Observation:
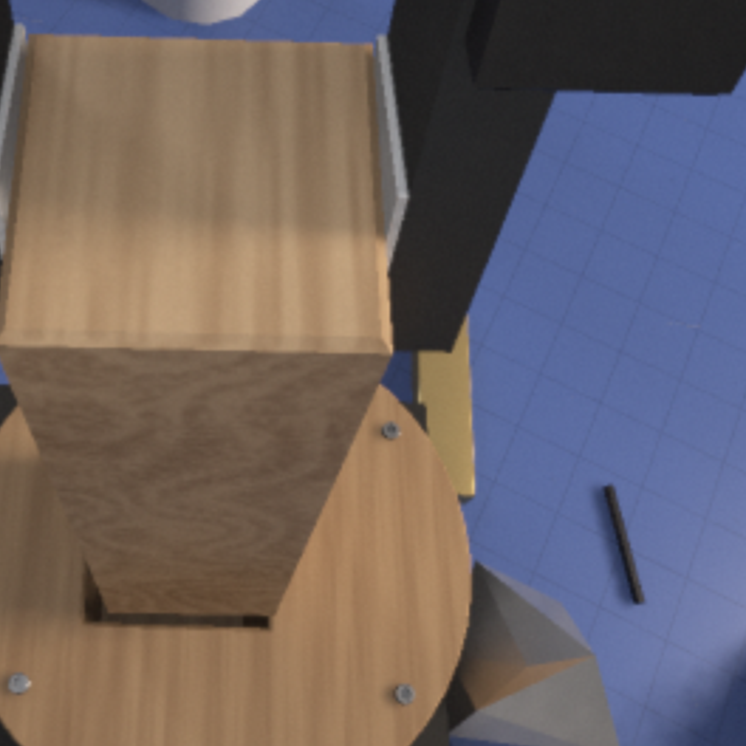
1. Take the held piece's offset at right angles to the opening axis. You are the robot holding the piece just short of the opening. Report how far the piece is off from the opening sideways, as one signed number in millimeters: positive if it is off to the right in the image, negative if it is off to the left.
+3.3 mm
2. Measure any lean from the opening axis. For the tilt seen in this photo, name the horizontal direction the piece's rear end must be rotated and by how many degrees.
Right, 2°
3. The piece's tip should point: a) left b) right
a
